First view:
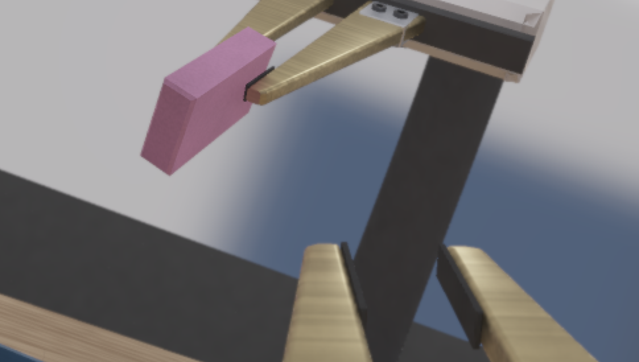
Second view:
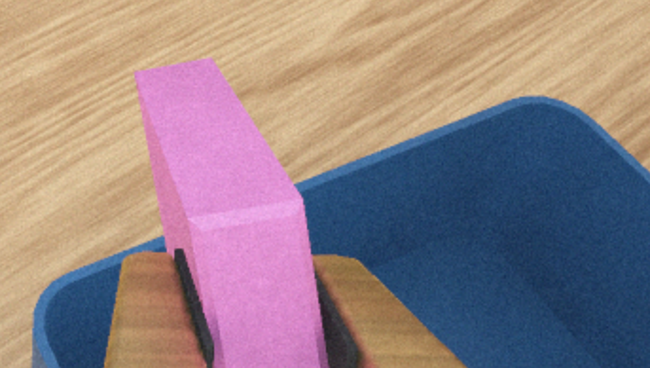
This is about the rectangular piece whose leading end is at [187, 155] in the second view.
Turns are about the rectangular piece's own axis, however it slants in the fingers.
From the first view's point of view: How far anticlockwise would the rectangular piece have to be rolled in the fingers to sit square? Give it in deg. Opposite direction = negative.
12

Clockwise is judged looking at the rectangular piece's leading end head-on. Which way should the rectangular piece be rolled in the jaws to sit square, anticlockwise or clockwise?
Anticlockwise

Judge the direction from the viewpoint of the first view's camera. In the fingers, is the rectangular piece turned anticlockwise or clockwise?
Clockwise

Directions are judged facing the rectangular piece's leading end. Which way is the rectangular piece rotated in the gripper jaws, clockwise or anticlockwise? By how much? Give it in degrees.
Clockwise, 12°
